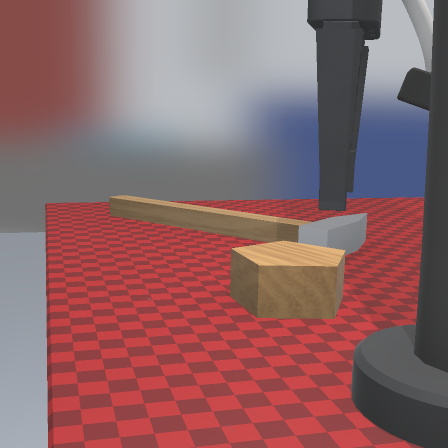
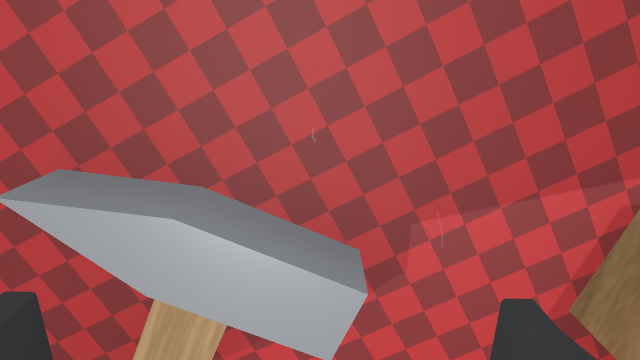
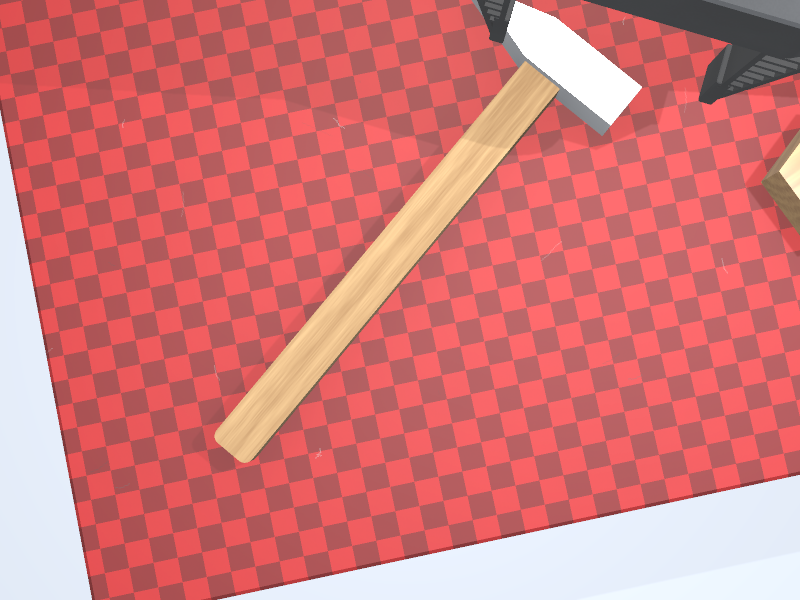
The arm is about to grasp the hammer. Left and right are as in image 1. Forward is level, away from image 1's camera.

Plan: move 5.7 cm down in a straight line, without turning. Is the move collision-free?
No.
